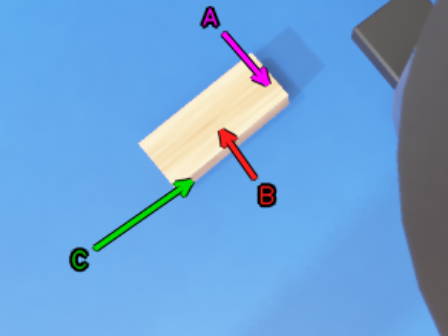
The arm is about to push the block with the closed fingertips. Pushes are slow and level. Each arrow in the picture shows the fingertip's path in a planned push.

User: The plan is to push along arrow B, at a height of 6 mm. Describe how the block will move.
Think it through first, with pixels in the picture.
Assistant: The push goes from [254, 177] to [222, 131].
In the picture, it goes mostly up.
The center of mass is at [216, 123].
The push's line passes through the center of mass.
Pushing up, through the center of mass, slides it with almost no turn.
Answer: It slides along with almost no turn.
